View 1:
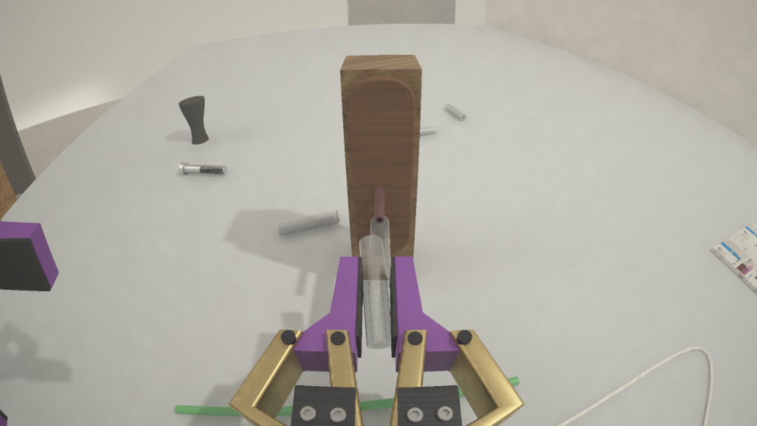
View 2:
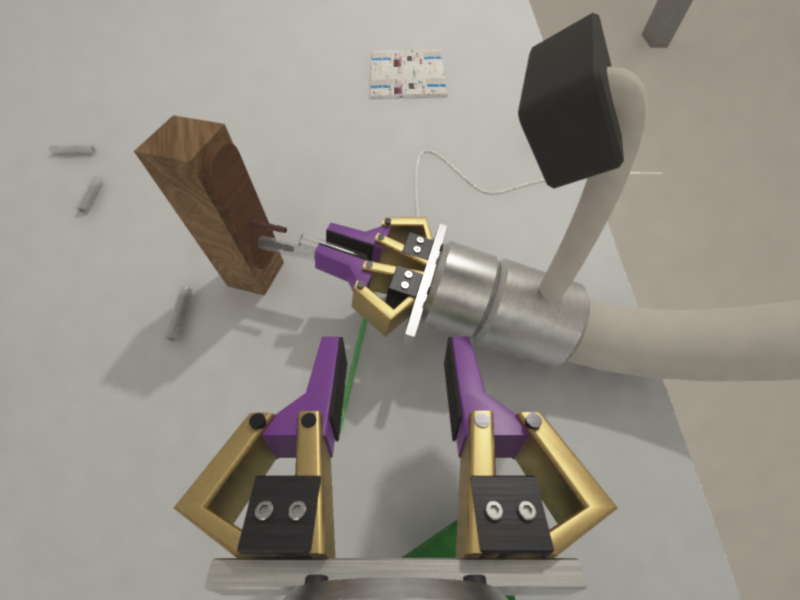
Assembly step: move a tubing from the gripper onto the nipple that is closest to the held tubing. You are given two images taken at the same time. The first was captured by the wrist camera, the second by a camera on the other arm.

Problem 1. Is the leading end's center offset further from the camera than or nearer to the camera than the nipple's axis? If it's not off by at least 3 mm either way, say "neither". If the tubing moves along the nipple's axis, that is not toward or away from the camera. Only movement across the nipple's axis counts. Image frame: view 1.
neither

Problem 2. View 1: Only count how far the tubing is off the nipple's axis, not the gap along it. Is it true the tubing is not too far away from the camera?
No

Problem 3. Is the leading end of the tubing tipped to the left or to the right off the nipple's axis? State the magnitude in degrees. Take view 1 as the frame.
Left, 5°

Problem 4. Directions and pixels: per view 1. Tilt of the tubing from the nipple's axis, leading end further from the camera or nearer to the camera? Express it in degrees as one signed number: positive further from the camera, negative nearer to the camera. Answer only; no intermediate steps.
-16
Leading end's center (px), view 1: (370, 241)
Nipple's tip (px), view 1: (379, 220)
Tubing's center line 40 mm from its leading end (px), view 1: (379, 338)
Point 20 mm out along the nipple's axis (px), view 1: (379, 251)
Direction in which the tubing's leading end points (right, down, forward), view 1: [-0.08, -0.79, 0.61]
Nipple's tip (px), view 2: (285, 230)
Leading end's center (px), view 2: (300, 239)
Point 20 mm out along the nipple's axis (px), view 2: (314, 236)
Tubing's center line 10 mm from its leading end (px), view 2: (316, 245)
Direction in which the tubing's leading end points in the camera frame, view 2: [-0.94, -0.31, -0.12]
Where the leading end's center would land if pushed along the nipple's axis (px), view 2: (284, 236)
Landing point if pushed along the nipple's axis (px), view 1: (371, 223)
